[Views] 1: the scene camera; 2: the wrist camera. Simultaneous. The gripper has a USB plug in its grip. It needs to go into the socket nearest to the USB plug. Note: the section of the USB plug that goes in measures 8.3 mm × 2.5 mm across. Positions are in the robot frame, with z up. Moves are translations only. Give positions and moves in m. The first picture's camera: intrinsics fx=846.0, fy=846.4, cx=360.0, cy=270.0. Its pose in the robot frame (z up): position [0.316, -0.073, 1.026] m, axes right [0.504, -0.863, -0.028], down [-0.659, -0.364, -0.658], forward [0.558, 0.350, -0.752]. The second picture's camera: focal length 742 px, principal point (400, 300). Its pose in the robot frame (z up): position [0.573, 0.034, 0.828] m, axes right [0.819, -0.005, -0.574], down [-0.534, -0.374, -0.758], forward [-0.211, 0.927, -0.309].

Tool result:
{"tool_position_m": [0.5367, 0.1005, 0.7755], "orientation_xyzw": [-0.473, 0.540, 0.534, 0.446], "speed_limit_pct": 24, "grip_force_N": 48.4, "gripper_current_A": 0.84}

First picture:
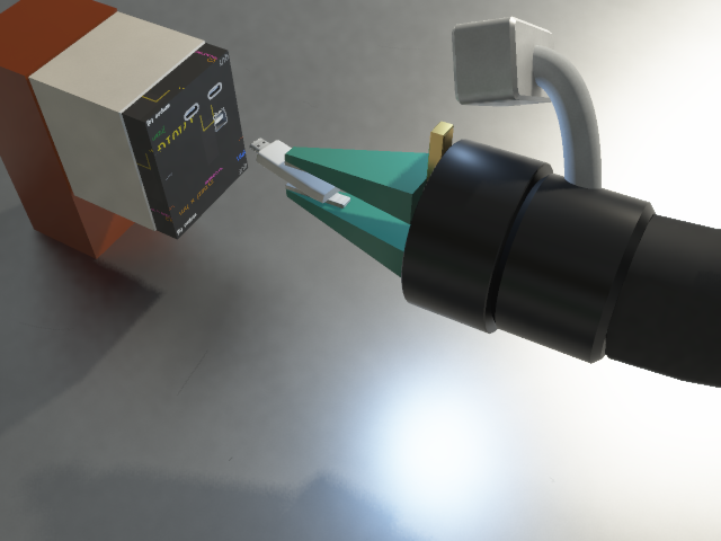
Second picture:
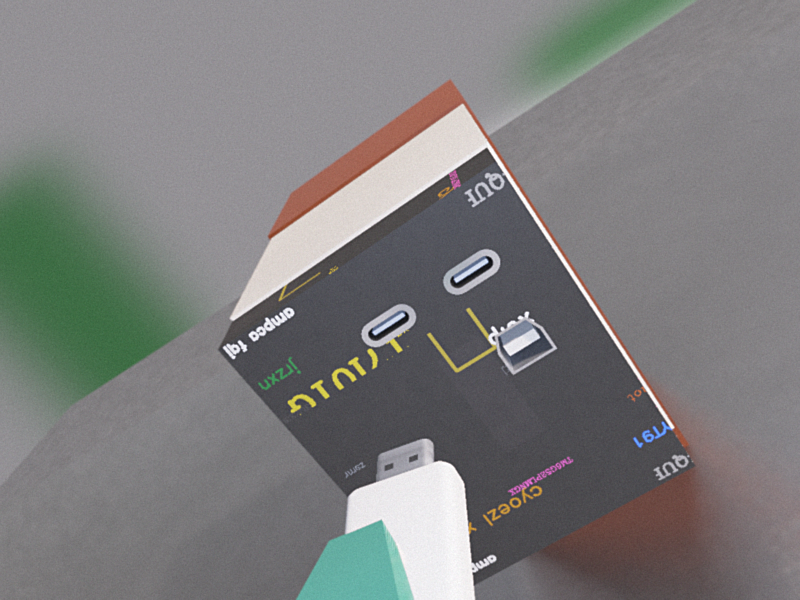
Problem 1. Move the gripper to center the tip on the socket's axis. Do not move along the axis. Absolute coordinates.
[0.5366, 0.1005, 0.7798]
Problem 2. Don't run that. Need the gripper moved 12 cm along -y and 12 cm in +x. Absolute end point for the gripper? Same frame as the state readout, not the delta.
[0.6567, -0.0195, 0.7755]
